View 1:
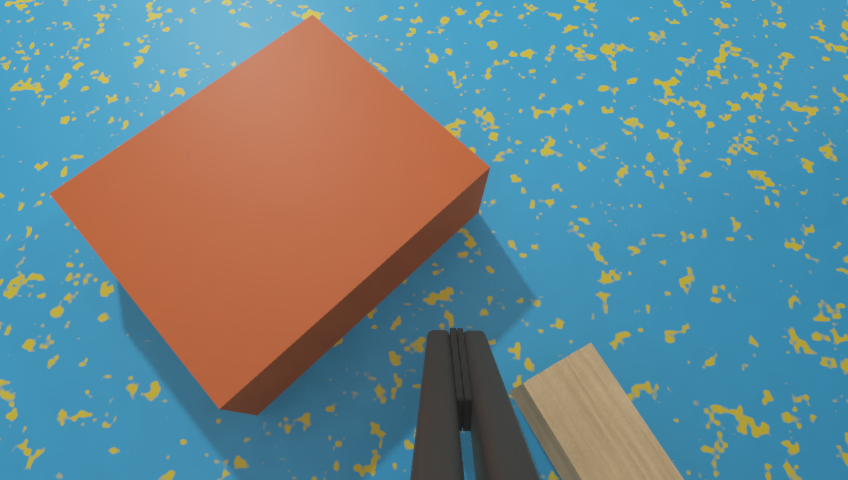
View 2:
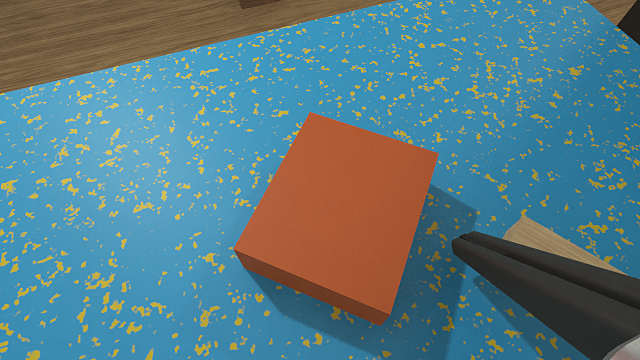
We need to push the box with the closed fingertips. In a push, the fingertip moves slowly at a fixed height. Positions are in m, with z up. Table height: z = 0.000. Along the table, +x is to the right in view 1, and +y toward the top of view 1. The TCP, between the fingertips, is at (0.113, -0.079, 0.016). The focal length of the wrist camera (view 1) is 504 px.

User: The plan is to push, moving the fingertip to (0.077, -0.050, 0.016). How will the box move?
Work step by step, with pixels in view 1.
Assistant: The push goes from (455, 341) to (335, 247).
In view 1, it goes mostly left.
The center of mass is at (286, 203).
The push's line passes through the center of mass.
Pushing left, through the center of mass, slides it with almost no turn.
Answer: It slides along with almost no turn.

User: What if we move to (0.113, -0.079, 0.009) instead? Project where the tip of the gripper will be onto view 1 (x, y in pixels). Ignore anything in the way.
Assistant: (454, 346)

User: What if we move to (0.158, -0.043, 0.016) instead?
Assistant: (598, 225)

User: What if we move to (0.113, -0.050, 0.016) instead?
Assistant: (453, 246)
